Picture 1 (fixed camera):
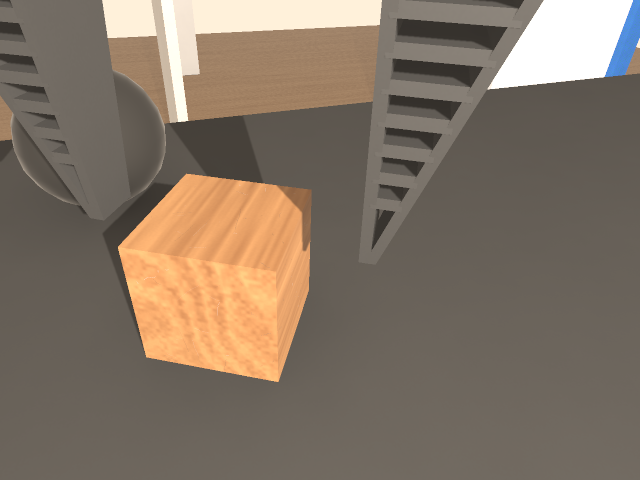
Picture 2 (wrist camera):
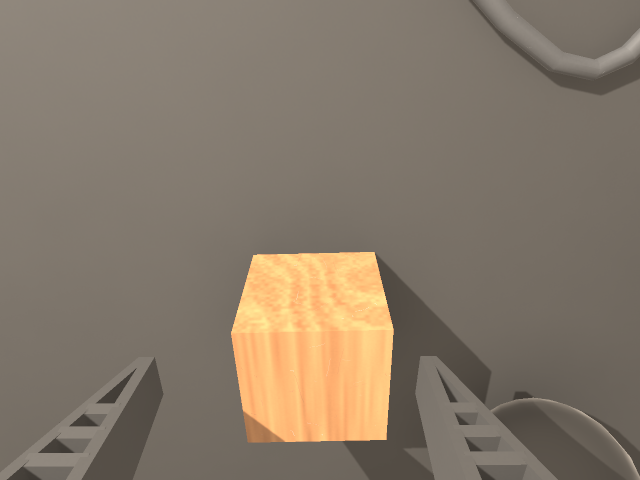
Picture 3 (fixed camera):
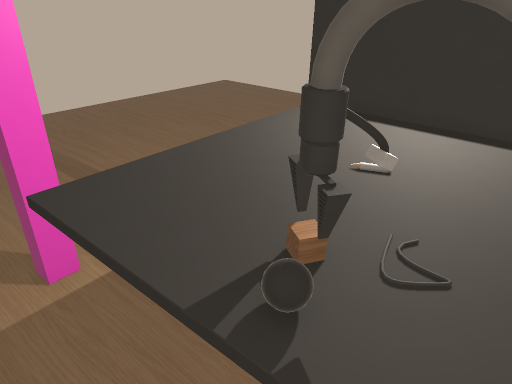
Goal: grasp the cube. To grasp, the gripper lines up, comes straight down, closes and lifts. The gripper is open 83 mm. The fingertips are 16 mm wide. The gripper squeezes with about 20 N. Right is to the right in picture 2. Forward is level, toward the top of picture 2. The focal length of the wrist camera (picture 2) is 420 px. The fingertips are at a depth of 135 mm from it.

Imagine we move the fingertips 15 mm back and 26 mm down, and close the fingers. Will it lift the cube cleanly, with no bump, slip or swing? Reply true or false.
true

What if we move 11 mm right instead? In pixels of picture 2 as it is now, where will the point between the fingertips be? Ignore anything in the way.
(323, 376)

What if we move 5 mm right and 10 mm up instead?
(302, 401)

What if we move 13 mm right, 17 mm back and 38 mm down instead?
(326, 338)
